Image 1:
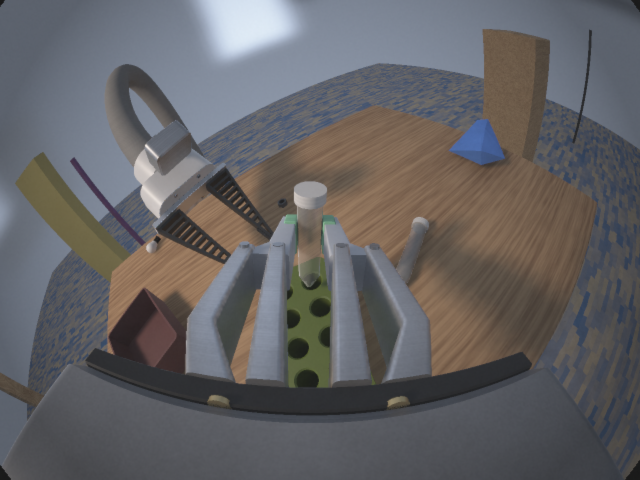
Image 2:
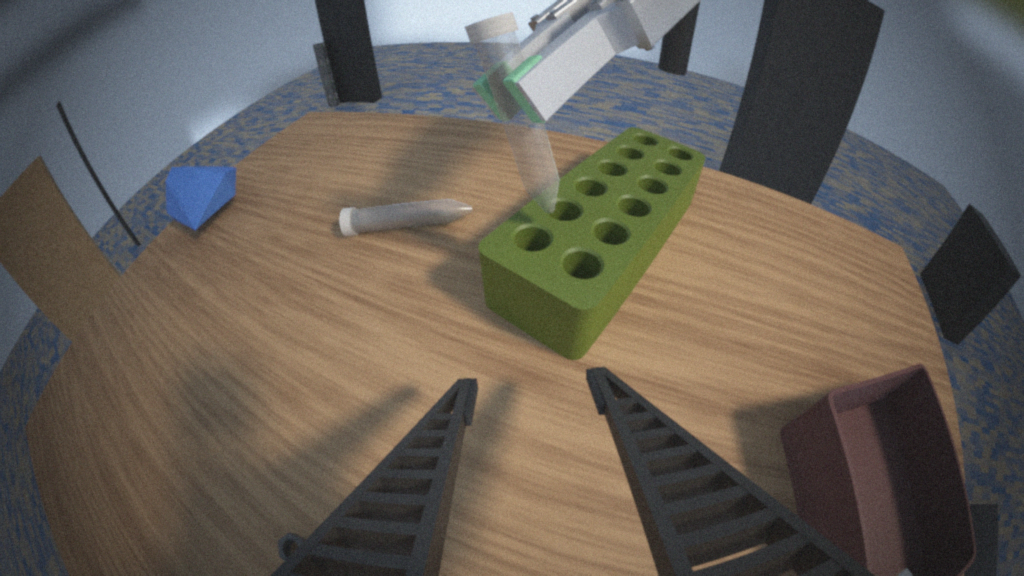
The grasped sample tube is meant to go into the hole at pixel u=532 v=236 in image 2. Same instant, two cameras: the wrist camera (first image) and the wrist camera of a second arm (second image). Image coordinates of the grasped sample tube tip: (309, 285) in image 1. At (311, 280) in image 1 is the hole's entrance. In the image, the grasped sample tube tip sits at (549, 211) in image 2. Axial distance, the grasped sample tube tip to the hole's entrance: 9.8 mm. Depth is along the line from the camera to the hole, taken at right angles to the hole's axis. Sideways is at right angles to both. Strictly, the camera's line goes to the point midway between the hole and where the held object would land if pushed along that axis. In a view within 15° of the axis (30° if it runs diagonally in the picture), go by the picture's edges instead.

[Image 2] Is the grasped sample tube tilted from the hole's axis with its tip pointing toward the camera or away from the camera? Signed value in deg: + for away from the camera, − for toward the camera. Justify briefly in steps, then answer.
If it were straight, the grasped sample tube would be seen about 52° from end-on
It's seen about 62° from end-on
Its rear end leans 62 - 52 = 10° away from the camera, so its tip points toward the camera
Final answer: -10
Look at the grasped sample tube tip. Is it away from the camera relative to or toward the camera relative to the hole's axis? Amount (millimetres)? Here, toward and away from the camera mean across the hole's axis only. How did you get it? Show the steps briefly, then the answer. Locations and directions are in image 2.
Image 2: tip at (549, 211), hole at (532, 236)
Image 1: tip at (309, 285), hole at (311, 280)
Let g be the gap along the axis, d the offset away from image 2's camera, and s the offset to the right in image 2
s ≈ 7.4 mm
In image 2 it looks 11.8 mm out along the axis: 0.74 g + 0.67 d - 0.02 s = 11.8
In image 1 it looks -2.1 mm out along the axis: 0.58 g - 0.74 d - 0.35 s = -2.1
Solving: g = 9.8 mm, d = 7.0 mm
Final answer: 7.0 mm away
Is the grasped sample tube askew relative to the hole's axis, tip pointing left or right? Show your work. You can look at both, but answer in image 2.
Tip at (549, 211)
50 mm back along its center line: (517, 105)
If it were straight, that would be at (554, 107)
The difference has a component of 37.4 px left
At about 2.62 px/mm, that's 37.4 / 2.62 = 14.3 mm
Its rear end leans asin(14.3 / 50) = 17° that way, so its tip points right
Final answer: right
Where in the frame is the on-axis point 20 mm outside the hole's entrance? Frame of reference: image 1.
(304, 267)
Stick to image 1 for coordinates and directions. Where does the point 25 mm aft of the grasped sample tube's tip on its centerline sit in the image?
(309, 264)
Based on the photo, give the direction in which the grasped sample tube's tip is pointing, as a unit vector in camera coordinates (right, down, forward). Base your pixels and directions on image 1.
[-0.03, 0.76, 0.65]
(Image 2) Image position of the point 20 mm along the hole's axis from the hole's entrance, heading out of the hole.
(533, 201)
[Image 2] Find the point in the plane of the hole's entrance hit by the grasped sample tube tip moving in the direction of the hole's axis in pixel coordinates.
(548, 227)
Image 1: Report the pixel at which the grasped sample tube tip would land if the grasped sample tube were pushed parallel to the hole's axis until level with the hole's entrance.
(312, 290)
